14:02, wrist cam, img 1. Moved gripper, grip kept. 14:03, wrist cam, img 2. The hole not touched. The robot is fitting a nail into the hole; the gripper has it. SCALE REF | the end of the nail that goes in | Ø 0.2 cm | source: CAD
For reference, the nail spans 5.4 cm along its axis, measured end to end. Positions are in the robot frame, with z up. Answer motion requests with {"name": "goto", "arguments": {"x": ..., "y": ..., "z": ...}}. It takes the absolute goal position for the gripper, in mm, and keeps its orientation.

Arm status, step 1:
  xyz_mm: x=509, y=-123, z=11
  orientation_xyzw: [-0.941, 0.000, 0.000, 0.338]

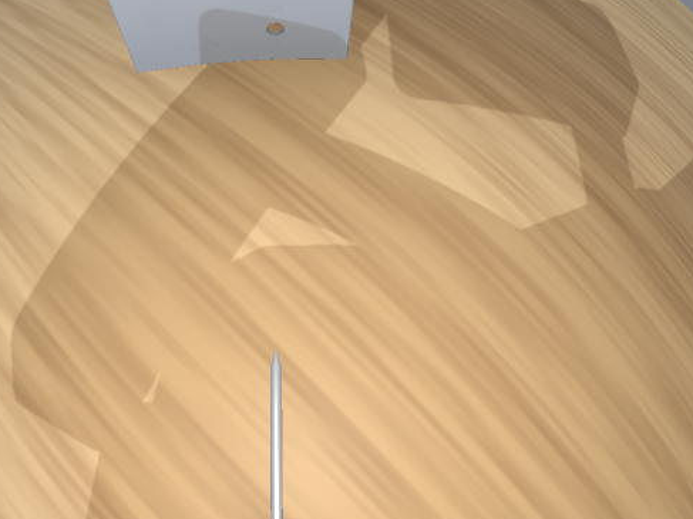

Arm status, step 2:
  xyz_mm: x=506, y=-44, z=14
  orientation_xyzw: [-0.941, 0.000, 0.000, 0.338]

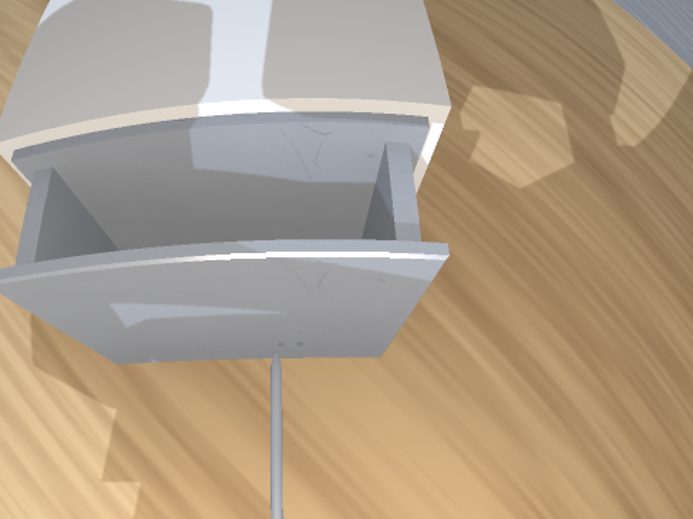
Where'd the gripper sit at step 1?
x=509, y=-123, z=11
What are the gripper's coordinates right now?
x=506, y=-44, z=14
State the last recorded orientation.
[-0.941, 0.000, 0.000, 0.338]
